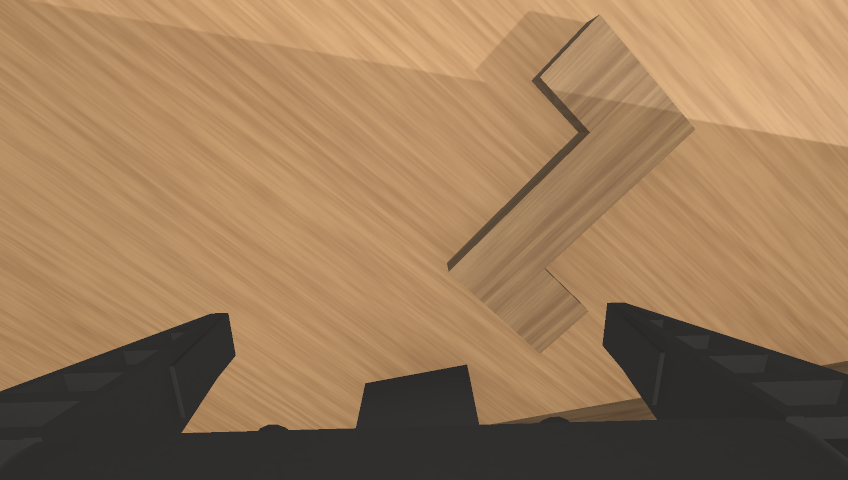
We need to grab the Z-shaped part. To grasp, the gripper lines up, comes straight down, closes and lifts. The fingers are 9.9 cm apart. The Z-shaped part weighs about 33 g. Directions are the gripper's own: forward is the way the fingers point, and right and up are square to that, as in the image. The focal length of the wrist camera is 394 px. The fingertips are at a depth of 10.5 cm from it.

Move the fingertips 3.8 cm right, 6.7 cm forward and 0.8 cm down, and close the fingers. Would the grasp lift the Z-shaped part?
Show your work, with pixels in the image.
Open fingertips: (392, 270) and (618, 264)
Their height above the table: 0.6 cm
Way in: clear.
The fingers overlap it by 0.6 cm from their tips.
Width at the pads: 4.8 cm
Once gripped, the pads press on it about 20° from head-on.
Weight: about 33 g
Center of mass: (561, 201), 3.7 cm horizontally from the middle of where it's gripped
The pads can hold that.
Answer: Yes
